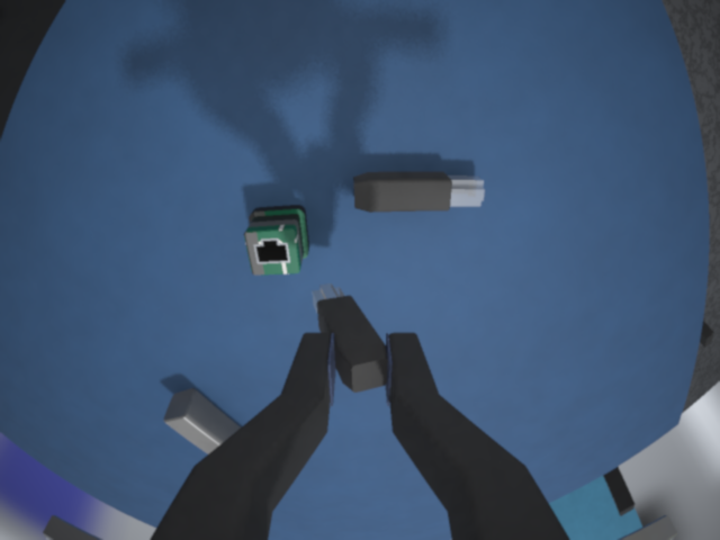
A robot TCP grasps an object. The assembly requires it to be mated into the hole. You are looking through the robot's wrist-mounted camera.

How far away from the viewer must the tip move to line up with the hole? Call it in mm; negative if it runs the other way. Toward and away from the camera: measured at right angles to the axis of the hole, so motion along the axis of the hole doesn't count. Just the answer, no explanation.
-13
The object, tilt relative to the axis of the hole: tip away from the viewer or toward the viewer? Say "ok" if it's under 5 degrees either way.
Away
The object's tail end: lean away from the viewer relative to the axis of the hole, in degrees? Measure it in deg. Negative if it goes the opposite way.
-13
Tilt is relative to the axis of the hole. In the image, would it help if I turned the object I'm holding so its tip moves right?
Yes
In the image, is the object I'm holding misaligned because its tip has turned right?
No
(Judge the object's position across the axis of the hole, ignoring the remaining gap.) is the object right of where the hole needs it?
yes
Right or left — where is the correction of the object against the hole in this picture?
Left
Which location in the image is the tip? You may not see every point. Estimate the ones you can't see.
(326, 295)
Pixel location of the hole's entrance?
(272, 253)
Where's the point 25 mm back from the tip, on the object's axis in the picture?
(342, 325)
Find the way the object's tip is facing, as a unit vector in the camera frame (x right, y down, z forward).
[-0.32, -0.36, 0.88]
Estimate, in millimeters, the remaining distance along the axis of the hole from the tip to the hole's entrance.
2 mm
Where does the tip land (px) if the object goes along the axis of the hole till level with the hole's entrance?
(326, 292)
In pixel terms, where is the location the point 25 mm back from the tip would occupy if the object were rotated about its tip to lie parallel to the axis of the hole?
(323, 336)
